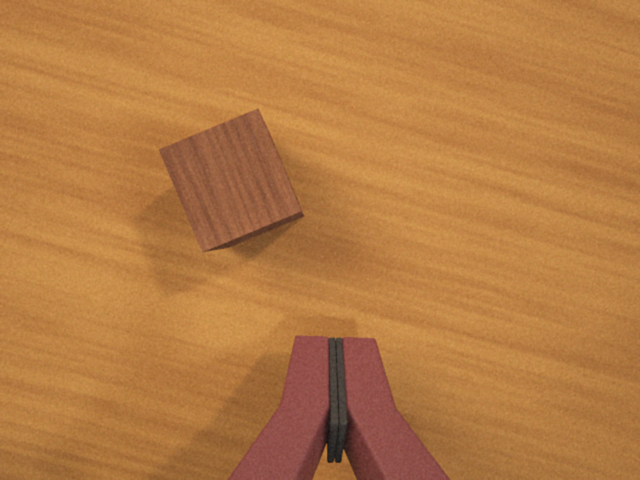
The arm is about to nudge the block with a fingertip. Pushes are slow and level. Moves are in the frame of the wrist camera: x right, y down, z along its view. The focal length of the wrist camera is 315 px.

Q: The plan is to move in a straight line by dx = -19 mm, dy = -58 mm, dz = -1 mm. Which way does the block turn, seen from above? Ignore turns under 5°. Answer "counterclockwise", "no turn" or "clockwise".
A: counterclockwise

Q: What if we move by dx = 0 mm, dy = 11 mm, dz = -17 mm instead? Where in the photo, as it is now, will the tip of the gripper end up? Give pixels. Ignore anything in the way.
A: [336, 428]

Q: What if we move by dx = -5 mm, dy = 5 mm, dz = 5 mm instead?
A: [316, 367]

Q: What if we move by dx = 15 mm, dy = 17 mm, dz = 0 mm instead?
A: [382, 413]

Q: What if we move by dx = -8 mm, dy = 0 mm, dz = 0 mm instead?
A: [308, 357]
